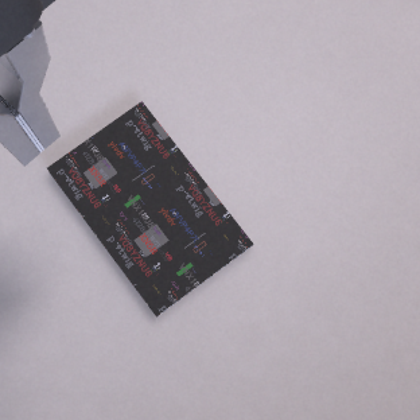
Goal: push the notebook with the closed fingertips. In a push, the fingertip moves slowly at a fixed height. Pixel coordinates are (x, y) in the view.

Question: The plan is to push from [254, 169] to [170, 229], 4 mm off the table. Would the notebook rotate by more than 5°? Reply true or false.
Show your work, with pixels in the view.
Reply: In the view, it goes mostly left.
The center of mass is at [149, 207].
The push's line passes below the center of mass.
Pushing left, below the center of mass, turns it clockwise.
Answer: true
